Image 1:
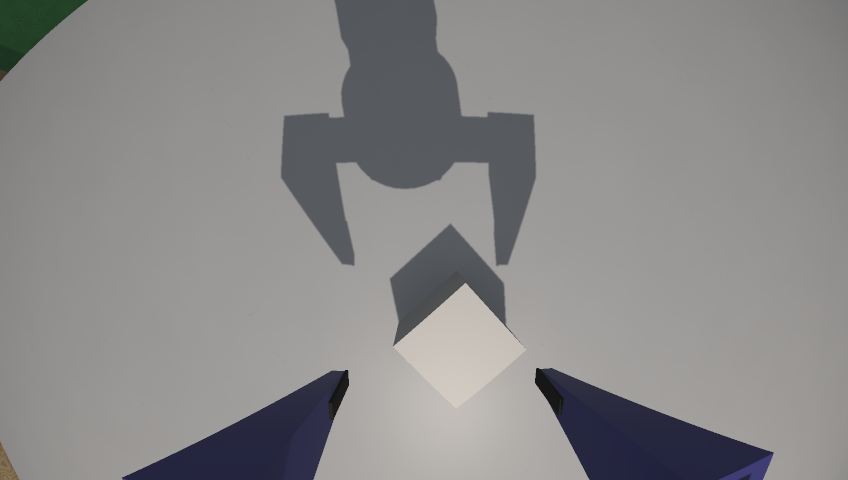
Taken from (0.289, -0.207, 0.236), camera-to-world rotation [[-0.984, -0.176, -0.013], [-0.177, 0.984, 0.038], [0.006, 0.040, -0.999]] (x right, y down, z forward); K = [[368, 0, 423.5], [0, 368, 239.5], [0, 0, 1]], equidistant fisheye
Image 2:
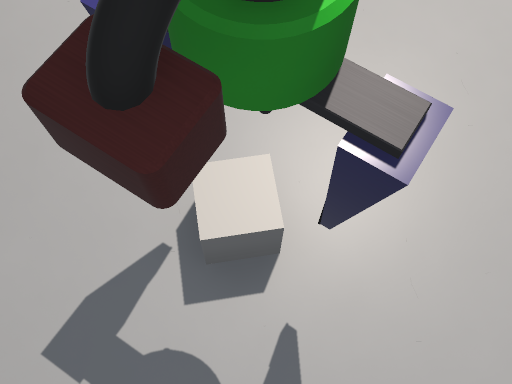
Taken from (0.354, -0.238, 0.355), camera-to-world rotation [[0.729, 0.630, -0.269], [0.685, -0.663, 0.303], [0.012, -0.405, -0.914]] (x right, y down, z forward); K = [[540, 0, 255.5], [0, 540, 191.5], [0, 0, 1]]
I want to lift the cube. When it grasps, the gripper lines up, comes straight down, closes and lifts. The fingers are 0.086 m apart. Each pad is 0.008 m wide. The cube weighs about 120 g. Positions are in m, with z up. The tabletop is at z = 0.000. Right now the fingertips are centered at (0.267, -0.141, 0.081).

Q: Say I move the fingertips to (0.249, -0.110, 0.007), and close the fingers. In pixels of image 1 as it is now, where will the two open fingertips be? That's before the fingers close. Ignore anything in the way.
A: (389, 380) and (517, 378)

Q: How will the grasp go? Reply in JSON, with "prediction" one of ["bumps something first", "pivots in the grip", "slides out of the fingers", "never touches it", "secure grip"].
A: {"prediction": "slides out of the fingers"}

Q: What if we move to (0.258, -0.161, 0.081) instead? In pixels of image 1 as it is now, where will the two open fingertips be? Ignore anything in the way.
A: (373, 340) and (562, 337)

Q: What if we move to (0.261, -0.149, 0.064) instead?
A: (369, 353) and (540, 350)

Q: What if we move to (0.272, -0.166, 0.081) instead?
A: (344, 324) and (537, 323)

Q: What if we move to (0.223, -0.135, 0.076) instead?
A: (441, 402) and (606, 389)
